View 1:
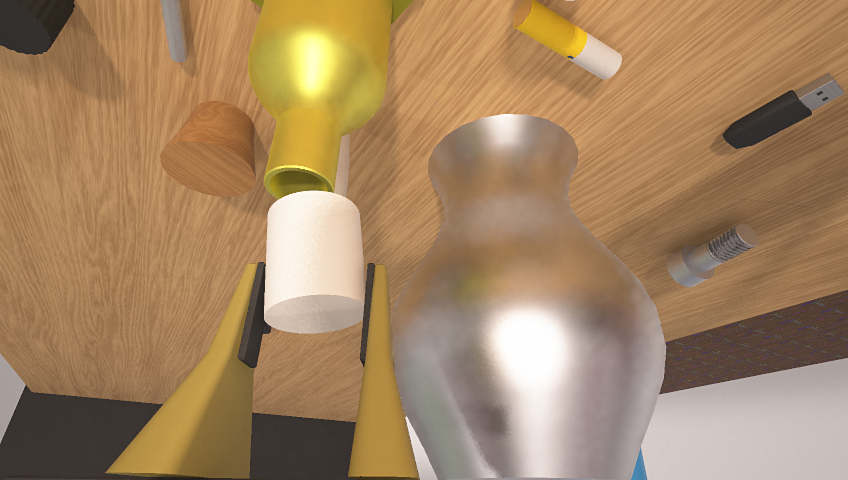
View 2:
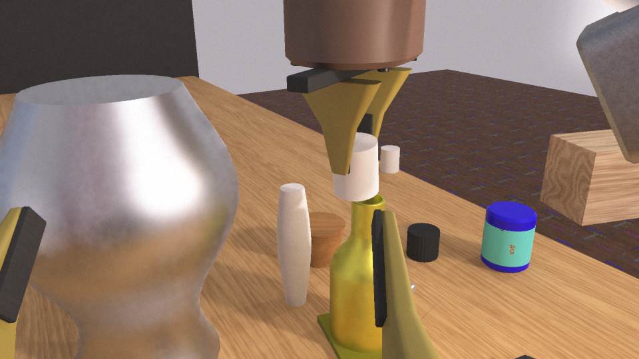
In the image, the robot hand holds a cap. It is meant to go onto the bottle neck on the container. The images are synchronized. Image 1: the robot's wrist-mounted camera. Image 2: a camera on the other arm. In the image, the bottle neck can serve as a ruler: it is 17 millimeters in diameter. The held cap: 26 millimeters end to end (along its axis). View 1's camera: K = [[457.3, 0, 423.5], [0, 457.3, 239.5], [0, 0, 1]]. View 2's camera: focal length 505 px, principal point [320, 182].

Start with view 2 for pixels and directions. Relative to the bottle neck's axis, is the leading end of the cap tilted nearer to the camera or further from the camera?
Further
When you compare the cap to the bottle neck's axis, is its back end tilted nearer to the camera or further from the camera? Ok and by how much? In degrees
Nearer, 8°
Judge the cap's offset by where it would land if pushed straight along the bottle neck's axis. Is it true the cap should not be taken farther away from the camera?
No
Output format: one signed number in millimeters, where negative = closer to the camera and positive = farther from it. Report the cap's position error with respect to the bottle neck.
-1.0
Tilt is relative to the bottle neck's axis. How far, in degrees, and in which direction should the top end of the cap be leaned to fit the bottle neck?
3° to the right
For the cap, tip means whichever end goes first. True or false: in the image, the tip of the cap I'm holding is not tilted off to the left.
True
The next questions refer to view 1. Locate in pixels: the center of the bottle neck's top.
[299, 188]
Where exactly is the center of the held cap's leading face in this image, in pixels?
[314, 216]
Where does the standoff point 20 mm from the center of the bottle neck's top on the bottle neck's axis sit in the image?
[286, 260]
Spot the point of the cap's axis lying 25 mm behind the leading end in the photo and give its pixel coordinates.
[317, 309]
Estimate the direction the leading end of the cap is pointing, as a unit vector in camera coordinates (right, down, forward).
[-0.14, -0.86, 0.50]
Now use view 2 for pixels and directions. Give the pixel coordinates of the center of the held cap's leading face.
[356, 190]
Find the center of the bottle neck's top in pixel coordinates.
[368, 198]
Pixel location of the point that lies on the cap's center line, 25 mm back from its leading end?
[354, 144]
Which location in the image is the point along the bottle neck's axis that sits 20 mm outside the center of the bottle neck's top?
[369, 161]
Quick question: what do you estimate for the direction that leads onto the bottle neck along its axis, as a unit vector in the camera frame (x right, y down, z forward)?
[0.01, 0.93, 0.37]
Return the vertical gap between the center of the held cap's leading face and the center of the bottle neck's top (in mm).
5.0 mm
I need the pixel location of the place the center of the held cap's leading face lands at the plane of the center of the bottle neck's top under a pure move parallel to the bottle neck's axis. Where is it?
[356, 199]
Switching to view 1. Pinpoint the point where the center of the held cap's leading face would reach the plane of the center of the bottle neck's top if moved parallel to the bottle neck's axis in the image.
[317, 200]
